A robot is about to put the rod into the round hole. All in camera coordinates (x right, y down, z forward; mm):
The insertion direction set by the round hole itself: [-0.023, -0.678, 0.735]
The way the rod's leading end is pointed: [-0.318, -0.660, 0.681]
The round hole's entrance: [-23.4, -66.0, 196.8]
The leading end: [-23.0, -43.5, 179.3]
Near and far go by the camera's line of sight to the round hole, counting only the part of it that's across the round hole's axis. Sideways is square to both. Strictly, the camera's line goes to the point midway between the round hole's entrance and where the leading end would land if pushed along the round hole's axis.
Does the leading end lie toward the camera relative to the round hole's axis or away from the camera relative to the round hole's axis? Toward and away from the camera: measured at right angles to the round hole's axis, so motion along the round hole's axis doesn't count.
Away

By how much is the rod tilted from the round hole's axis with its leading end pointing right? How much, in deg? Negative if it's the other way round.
-17

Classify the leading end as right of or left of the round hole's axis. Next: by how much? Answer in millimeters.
Right, 0.7 mm
